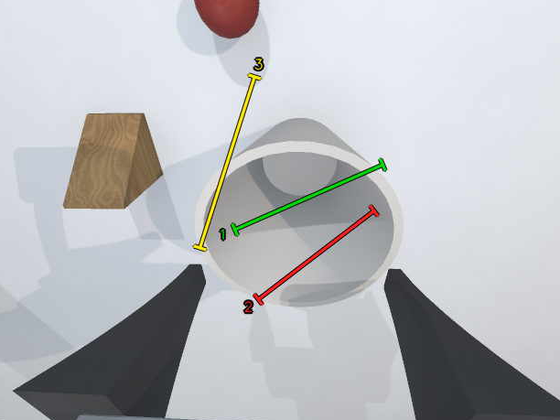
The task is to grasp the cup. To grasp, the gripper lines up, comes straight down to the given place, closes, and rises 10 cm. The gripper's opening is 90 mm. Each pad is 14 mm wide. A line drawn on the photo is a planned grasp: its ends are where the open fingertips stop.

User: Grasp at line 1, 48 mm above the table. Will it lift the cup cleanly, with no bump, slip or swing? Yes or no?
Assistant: Yes
